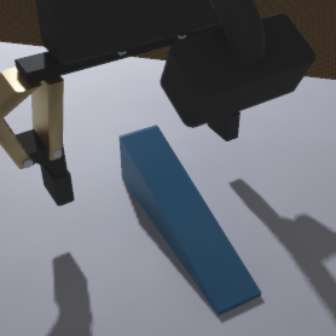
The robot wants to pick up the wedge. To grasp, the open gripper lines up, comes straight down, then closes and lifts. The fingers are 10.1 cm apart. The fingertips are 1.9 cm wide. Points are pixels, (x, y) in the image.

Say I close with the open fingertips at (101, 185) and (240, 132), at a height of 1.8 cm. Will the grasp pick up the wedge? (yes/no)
yes
